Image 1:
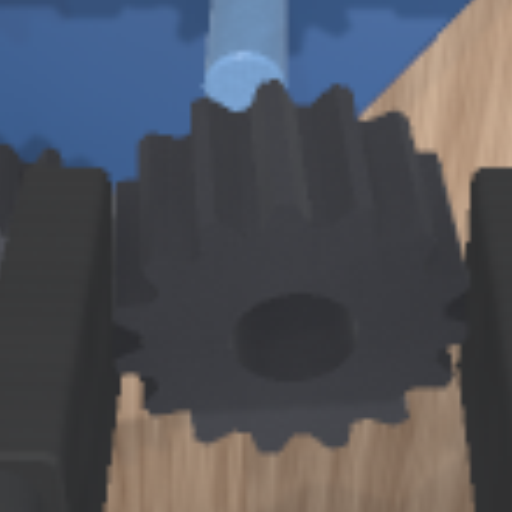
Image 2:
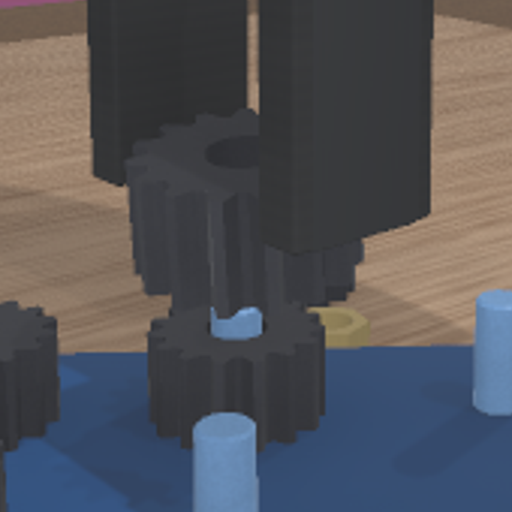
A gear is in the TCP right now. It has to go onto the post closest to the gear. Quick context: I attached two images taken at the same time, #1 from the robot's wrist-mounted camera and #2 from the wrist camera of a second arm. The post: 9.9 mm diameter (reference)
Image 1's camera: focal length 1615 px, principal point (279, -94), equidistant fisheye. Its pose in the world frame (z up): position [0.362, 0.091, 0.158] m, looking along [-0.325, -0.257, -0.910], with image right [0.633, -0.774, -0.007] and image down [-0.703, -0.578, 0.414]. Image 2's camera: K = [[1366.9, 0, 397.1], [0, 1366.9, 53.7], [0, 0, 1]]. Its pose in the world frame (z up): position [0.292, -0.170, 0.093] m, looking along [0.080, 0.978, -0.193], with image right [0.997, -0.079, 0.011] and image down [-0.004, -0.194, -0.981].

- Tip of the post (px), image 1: (244, 90)
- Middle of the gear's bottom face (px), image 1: (279, 212)
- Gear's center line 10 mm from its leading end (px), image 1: (287, 279)
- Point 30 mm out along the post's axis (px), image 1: (237, 239)
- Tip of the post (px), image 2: (224, 424)
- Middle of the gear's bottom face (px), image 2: (250, 260)
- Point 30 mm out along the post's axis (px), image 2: (222, 243)
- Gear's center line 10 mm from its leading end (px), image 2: (246, 201)
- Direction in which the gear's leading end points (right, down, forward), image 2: [0.01, 0.94, 0.33]
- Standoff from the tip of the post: 2.80 cm
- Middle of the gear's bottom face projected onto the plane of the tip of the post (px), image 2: (251, 430)
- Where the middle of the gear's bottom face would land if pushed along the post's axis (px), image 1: (281, 76)
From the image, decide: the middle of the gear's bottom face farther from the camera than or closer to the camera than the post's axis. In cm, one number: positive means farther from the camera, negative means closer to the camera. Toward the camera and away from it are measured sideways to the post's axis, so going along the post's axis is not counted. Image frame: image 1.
-0.21
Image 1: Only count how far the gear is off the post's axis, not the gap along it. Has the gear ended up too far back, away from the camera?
No
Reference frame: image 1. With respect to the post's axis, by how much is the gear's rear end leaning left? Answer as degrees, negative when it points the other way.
-5
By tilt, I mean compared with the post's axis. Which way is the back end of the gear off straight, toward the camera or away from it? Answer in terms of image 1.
Away from the camera, by 6°.
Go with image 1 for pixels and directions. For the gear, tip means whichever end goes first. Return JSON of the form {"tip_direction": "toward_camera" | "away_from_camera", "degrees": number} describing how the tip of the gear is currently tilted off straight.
{"tip_direction": "toward_camera", "degrees": 6}
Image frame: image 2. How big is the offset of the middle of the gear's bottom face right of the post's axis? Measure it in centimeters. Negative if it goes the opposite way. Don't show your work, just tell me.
0.42
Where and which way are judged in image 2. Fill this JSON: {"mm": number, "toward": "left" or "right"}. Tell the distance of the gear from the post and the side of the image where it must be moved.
{"mm": 4.2, "toward": "left"}
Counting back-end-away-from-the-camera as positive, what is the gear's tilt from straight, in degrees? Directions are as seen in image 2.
-8 degrees
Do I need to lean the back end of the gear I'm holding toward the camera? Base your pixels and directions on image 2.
No.
